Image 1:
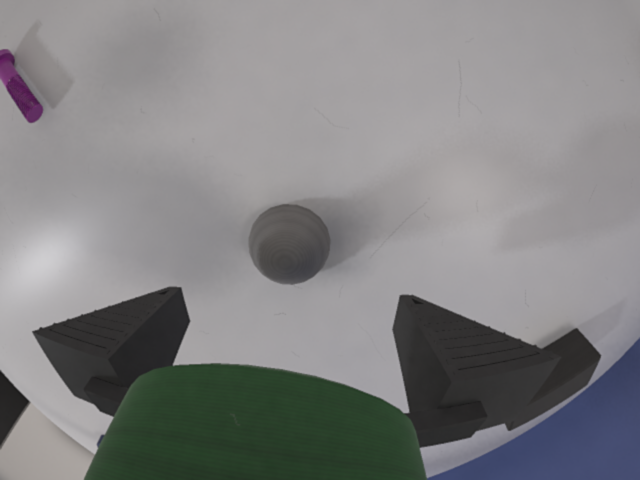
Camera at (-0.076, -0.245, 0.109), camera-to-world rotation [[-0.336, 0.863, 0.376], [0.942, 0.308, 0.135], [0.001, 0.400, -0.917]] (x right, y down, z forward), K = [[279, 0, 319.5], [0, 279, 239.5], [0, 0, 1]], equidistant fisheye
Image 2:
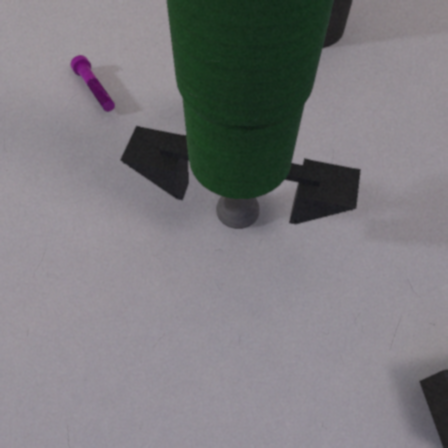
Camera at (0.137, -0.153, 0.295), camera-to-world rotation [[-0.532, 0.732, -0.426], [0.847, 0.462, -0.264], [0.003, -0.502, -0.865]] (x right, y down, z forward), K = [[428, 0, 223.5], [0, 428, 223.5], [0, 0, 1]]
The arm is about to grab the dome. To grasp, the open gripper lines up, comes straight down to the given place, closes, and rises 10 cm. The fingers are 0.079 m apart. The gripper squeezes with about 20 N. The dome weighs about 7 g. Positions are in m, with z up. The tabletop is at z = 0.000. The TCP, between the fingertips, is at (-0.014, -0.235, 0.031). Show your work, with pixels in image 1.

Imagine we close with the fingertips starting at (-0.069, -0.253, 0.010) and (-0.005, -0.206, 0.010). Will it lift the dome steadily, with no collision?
Open fingertips: (291, 137) and (347, 314)
Their height above the table: 0.010 m
Way in: clear.
The fingers overlap it by 0.006 m from their tips.
They meet a corner or a slope.
That's too steep for friction to hold.
Answer: No
